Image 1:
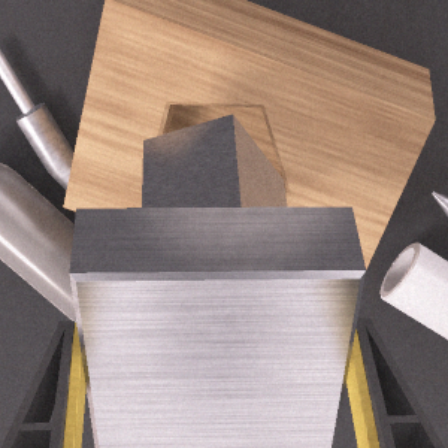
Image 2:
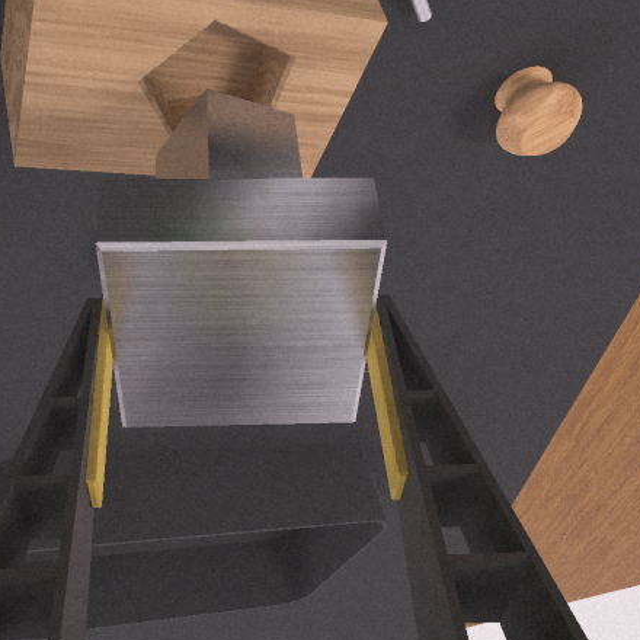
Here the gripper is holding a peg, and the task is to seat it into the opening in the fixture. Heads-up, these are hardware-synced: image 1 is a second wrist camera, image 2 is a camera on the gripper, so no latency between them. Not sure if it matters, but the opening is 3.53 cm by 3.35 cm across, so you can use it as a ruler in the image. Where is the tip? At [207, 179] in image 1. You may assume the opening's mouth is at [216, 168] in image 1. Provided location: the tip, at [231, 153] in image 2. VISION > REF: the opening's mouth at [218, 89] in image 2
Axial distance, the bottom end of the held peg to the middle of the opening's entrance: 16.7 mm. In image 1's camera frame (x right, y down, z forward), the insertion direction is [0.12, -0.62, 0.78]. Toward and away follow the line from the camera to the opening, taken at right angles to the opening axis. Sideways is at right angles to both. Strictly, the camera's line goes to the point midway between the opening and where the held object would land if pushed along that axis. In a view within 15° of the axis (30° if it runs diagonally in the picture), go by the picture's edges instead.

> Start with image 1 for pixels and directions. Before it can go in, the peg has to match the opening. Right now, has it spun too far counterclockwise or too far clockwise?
counterclockwise

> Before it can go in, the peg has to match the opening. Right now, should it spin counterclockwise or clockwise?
clockwise

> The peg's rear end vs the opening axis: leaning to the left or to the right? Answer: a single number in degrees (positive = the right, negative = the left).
+14

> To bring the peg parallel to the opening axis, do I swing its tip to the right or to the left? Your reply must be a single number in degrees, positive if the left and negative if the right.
-14

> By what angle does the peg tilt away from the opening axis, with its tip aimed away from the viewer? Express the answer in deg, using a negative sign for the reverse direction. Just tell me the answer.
-7

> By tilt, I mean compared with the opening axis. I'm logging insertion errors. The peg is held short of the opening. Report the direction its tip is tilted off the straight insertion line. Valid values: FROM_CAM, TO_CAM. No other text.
TO_CAM

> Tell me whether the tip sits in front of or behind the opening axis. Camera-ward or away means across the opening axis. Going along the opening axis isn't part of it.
in front
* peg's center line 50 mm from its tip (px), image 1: [215, 331]
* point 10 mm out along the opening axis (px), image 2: [227, 119]
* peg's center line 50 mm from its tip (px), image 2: [239, 301]
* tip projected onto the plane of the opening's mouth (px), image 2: [216, 103]
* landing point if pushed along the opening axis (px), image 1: [218, 152]

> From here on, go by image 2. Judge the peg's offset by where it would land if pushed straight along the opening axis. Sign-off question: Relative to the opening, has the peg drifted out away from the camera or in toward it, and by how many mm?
Out away from the camera, 3.9 mm
